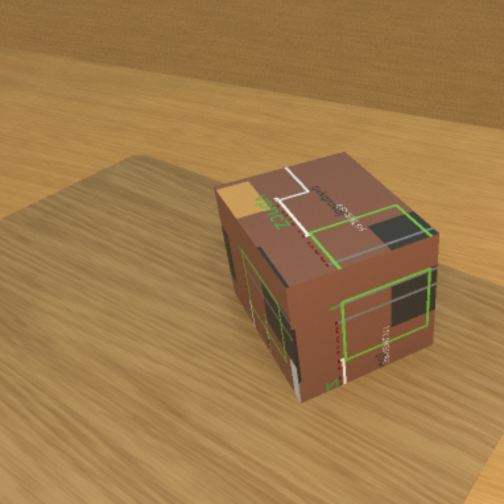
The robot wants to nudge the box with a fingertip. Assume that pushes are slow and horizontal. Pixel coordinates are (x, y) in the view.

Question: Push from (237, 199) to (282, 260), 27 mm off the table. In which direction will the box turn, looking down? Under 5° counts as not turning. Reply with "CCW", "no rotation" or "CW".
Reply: CCW
